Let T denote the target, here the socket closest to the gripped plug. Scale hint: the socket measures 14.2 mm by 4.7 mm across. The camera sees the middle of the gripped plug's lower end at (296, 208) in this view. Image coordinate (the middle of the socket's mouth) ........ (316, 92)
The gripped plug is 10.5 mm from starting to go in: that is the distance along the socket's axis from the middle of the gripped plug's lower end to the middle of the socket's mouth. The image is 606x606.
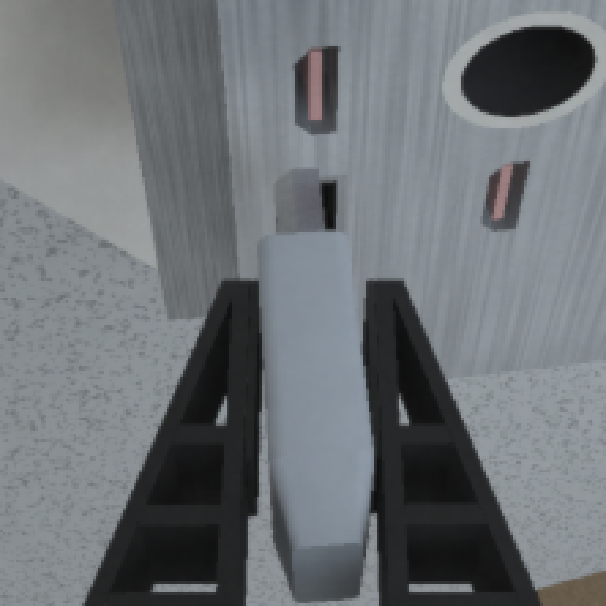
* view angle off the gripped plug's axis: 54 deg
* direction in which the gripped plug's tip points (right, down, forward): [-0.08, -0.70, 0.71]
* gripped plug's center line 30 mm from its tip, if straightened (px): (335, 493)
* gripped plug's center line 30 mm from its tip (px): (320, 492)
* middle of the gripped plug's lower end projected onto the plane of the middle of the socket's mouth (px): (286, 130)

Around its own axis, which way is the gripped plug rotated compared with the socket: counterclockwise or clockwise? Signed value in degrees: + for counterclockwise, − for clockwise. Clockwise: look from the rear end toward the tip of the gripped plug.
0

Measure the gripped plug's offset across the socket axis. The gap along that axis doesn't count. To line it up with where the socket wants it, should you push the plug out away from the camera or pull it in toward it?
Pull in

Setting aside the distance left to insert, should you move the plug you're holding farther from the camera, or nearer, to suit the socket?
Nearer

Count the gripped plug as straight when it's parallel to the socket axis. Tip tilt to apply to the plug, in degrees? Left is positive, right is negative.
+2°

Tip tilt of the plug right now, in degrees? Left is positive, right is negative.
-2°

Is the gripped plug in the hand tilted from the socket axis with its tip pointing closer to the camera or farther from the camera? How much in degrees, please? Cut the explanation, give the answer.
farther, 1 deg
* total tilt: 3 deg
